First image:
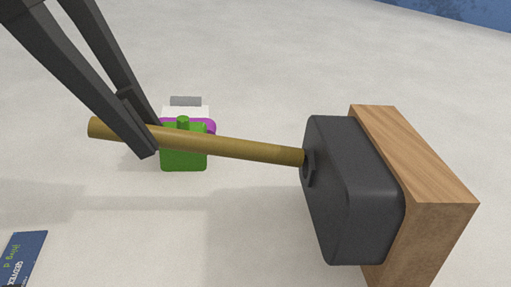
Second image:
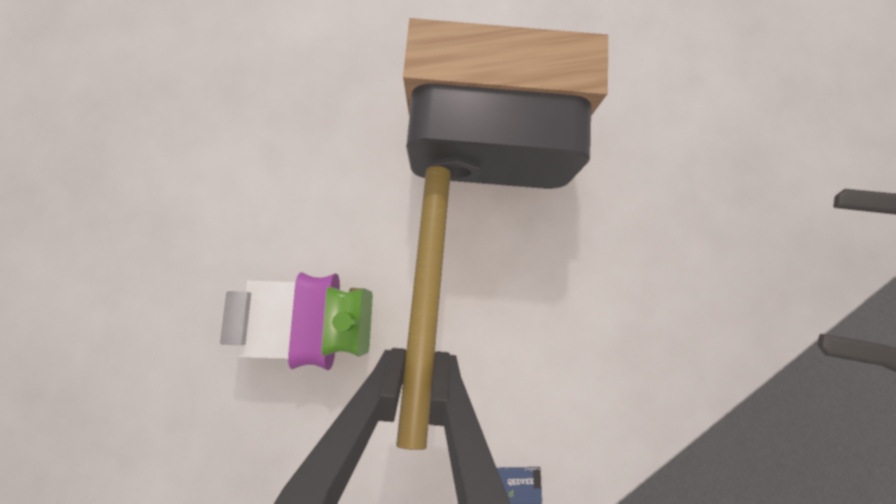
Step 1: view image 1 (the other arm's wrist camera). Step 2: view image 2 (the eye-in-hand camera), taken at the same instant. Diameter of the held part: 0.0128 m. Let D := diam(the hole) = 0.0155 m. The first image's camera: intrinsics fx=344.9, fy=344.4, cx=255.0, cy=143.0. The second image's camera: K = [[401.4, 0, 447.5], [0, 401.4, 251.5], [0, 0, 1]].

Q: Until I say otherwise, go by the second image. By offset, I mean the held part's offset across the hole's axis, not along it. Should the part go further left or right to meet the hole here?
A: right
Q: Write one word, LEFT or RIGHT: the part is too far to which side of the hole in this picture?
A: LEFT
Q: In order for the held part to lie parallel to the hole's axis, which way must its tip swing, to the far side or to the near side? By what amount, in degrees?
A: 8° to the near side
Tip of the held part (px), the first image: (300, 158)
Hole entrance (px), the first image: (305, 166)
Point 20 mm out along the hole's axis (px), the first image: (273, 166)
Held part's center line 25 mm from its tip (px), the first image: (263, 152)
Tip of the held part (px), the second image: (438, 172)
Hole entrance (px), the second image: (456, 172)
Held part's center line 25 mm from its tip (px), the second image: (433, 217)
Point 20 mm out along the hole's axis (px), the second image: (453, 209)
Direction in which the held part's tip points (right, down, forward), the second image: [0.08, -0.95, 0.31]
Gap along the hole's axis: 1.1 mm
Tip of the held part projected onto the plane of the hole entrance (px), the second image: (438, 170)
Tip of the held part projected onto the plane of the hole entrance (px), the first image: (302, 158)
